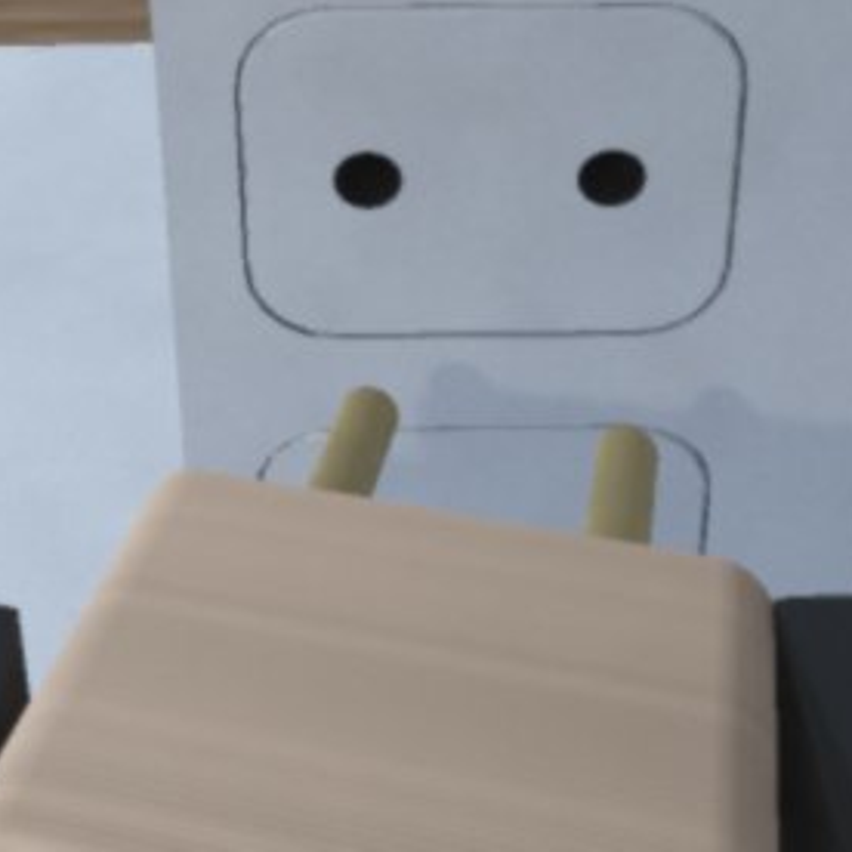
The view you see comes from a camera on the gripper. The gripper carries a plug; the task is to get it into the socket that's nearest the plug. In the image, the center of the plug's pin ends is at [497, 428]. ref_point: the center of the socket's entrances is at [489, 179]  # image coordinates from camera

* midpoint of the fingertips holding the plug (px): [397, 662]
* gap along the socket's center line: 12 mm
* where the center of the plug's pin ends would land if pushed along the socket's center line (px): [487, 310]

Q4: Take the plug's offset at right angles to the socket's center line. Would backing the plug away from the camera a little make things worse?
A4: Yes

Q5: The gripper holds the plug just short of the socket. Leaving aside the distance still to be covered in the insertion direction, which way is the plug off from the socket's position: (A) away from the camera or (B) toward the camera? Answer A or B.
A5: A

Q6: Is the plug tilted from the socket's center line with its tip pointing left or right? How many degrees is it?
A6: 12° right

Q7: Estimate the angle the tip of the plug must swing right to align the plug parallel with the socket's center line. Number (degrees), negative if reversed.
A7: -12

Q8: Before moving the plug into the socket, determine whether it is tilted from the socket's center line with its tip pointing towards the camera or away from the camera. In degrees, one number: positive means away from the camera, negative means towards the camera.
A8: 11

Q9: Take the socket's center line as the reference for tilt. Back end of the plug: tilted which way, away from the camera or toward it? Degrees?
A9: Toward the camera, 11°

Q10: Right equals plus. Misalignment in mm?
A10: -1 mm

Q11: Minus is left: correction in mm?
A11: 1 mm

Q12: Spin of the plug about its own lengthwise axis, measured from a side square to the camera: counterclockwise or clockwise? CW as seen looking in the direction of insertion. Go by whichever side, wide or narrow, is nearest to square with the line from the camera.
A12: counterclockwise
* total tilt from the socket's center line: 17°
